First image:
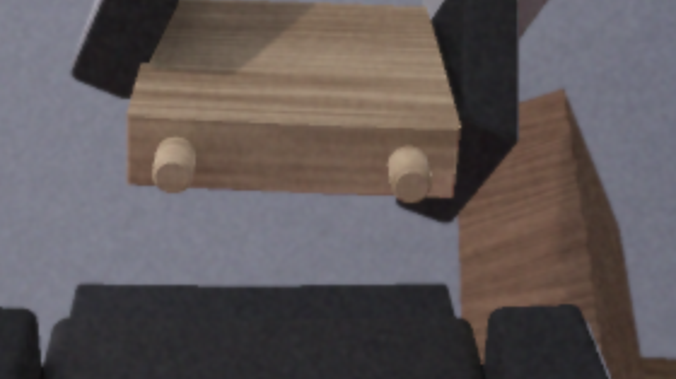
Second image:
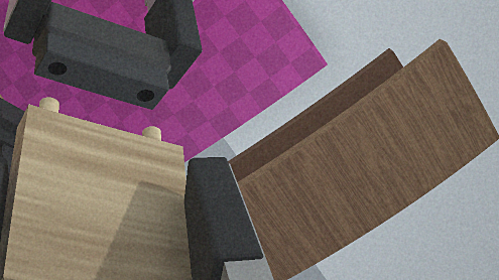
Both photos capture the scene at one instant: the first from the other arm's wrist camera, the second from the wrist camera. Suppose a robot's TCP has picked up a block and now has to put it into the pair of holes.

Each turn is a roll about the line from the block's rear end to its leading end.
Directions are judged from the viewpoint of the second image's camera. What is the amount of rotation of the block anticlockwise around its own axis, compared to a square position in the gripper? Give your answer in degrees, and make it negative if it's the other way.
-21.7

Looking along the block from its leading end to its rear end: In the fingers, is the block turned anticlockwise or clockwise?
Anticlockwise
